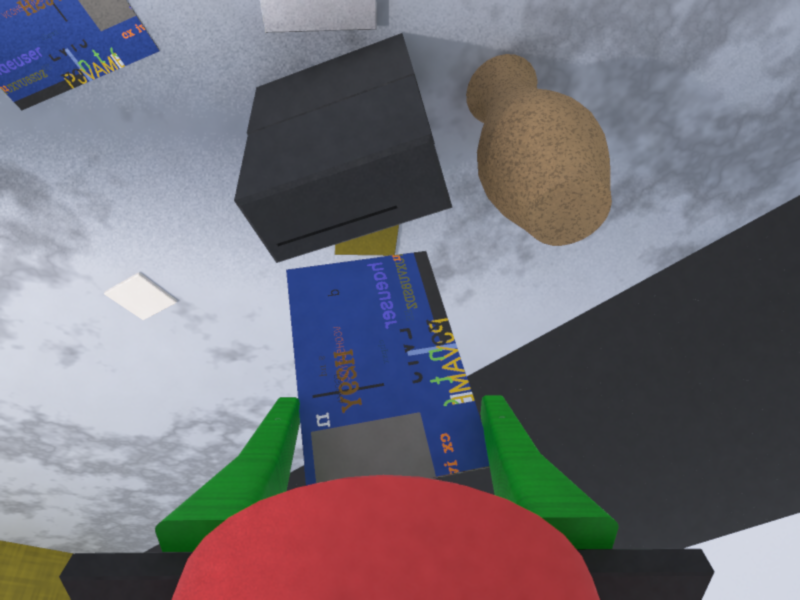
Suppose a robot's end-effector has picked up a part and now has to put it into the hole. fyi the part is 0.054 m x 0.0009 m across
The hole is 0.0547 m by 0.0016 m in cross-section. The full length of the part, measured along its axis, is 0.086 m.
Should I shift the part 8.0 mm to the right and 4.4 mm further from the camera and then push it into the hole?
Not yet. That move goes the wrong way. Tilt the part's back end 6° to the left and 6° nearer to the camera, pivoting on its leading end. Turn it 18° anticlockwise, as seen from its back end. Shift the part 8.0 mm to the left and 4.4 mm further from the camera. Then guide it straight in.

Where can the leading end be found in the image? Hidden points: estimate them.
[357, 260]

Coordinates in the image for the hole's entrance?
[335, 226]

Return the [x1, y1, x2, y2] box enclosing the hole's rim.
[277, 205, 395, 246]

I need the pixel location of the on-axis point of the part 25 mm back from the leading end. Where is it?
[368, 312]

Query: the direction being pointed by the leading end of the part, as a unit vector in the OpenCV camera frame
[-0.20, -0.78, 0.59]

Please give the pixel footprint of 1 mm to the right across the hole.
2.4

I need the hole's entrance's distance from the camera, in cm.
21.9 cm

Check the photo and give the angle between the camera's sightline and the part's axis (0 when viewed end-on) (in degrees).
48

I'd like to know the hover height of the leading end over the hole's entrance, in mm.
27.1

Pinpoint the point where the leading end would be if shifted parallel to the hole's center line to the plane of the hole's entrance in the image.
[354, 217]

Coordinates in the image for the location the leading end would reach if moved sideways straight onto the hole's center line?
[337, 269]

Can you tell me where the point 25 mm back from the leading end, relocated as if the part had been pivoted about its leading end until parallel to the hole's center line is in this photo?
[360, 307]
